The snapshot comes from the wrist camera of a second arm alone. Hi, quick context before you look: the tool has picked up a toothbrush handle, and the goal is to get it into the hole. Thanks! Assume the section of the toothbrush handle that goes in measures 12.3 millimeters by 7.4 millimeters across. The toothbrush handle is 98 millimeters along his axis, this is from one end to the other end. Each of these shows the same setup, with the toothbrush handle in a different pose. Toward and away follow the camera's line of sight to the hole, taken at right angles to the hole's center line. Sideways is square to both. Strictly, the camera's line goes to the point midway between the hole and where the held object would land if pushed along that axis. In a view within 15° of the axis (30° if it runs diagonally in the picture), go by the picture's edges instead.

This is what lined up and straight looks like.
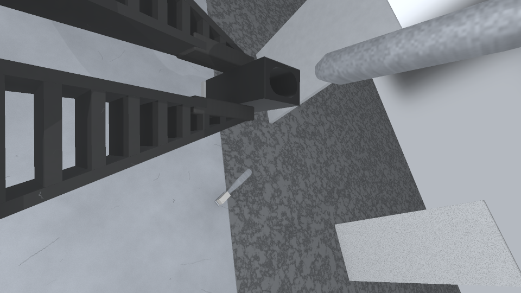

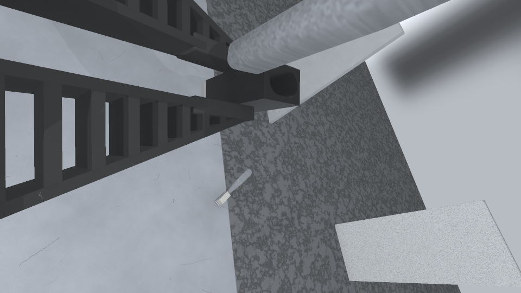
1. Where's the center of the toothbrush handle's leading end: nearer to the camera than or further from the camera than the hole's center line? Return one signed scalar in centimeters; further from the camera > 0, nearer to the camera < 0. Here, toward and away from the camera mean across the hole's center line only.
-1.68
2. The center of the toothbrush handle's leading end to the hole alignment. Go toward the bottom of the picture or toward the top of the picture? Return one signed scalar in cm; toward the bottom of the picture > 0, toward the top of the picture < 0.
+0.98
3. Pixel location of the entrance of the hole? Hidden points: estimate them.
(284, 82)

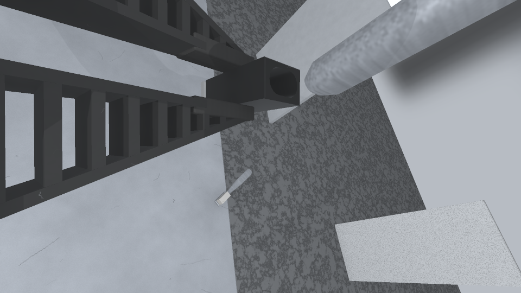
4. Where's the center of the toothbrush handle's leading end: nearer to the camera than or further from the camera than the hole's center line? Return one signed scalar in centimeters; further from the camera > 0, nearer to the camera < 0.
-0.96
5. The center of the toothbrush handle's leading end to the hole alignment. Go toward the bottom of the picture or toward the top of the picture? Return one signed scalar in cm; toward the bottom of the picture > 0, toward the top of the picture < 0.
-0.30
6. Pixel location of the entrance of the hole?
(284, 82)

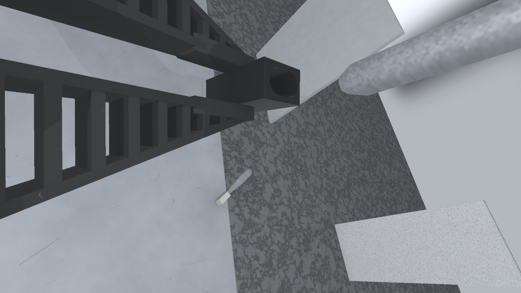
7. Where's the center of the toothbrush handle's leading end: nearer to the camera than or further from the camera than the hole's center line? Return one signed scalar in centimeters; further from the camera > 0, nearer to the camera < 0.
+0.01
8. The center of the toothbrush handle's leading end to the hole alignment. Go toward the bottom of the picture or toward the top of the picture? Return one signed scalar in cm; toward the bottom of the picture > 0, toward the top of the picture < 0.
-0.48
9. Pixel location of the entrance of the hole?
(284, 82)

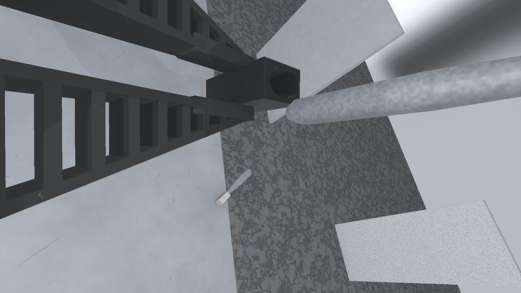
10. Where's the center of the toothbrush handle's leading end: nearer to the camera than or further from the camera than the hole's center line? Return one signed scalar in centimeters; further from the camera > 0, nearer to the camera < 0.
-0.31
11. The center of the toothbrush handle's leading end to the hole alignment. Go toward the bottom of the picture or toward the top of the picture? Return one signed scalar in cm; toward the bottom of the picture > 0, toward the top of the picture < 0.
-1.05
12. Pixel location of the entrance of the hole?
(284, 82)

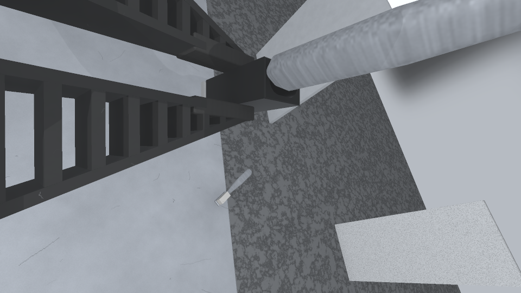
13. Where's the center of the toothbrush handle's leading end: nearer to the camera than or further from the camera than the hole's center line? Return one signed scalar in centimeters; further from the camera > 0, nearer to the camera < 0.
-0.43
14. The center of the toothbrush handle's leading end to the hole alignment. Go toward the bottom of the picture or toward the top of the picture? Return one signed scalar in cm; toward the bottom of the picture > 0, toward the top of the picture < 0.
+0.29
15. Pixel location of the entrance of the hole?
(284, 82)
